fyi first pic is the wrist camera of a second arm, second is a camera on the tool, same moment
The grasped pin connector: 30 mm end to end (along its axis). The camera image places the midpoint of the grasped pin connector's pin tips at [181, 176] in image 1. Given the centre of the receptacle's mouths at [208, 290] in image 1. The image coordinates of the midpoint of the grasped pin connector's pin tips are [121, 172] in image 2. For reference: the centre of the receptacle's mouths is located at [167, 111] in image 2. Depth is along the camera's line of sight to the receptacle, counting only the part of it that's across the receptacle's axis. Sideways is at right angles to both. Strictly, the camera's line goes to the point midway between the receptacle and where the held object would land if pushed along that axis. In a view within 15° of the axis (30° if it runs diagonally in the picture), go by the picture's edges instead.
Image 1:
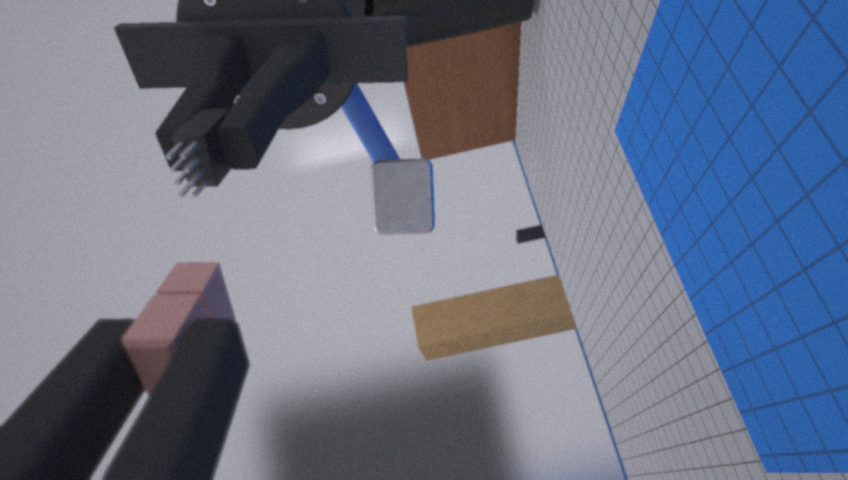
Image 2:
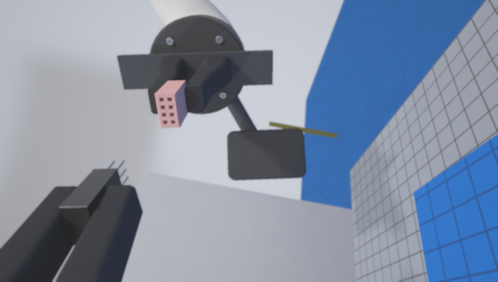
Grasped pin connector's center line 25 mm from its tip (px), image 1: [216, 139]
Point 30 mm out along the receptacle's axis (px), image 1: [248, 220]
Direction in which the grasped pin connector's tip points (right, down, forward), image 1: [0.00, 0.54, -0.84]
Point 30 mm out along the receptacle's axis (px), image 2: [146, 140]
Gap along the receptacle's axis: 27.1 mm
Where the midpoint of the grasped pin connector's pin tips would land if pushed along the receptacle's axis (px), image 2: [144, 141]
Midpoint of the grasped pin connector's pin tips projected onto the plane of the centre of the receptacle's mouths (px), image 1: [126, 235]
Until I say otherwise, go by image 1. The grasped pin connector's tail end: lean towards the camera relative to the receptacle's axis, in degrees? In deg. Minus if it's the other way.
0
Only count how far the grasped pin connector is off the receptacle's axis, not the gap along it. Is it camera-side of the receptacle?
Yes.
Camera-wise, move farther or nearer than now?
Farther
